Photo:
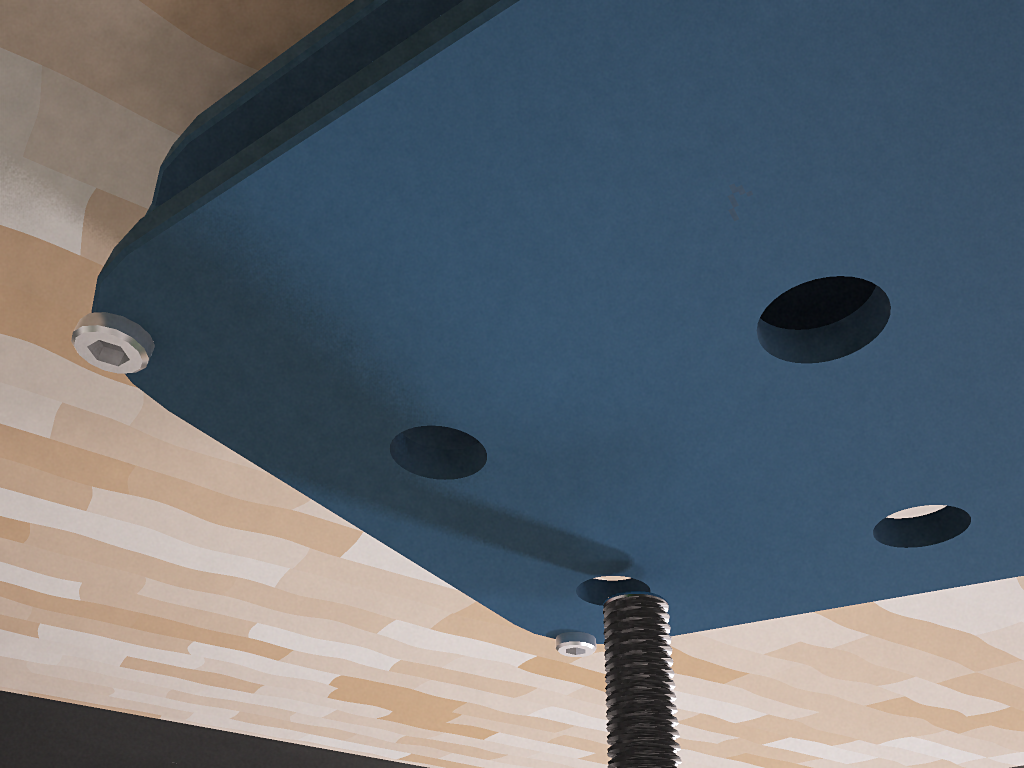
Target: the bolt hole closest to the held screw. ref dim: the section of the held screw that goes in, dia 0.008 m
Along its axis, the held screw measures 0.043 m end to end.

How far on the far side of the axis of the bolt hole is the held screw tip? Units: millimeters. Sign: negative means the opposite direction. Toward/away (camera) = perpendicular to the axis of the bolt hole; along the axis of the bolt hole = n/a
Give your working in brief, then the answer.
Tip at x=635, y=603, bolt hole at x=613, y=591
Gap along the axis ≈ 3.9 mm
Pushed straight in, it lands at x=633, y=572
Its miss has a component of 18.6 px closer to the camera
Scale that way ≈ 3.34 px/mm
Offset = 18.6 / 3.34 = 5.6 mm
Final answer: -5.6

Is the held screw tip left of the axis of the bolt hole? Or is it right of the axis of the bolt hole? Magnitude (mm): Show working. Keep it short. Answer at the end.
Tip at x=635, y=603, bolt hole at x=613, y=591
Gap along the axis ≈ 3.9 mm
Pushed straight in, it lands at x=633, y=572
Its miss has a component of 21.5 px right
Scale that way ≈ 8.0 px/mm
Offset = 21.5 / 8.0 = 2.7 mm
Final answer: 2.7 mm right

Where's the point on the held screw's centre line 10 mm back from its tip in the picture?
x=640, y=689

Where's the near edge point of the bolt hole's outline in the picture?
x=611, y=575

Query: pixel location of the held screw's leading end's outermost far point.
x=635, y=615

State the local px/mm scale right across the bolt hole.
7.8

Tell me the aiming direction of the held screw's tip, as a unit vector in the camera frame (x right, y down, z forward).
[0.05, -0.78, 0.62]

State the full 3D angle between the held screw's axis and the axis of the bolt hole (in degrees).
0
